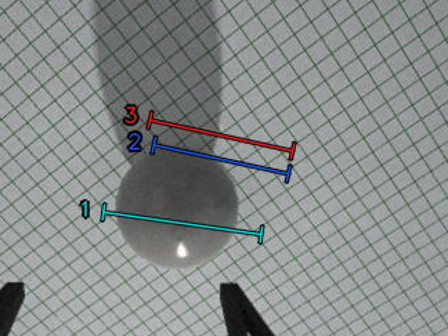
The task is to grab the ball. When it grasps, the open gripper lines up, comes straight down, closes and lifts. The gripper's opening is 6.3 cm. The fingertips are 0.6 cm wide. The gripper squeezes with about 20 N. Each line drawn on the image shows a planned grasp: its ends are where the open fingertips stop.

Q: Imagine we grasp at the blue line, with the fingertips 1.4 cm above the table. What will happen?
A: A finger hits the ball on the way in.
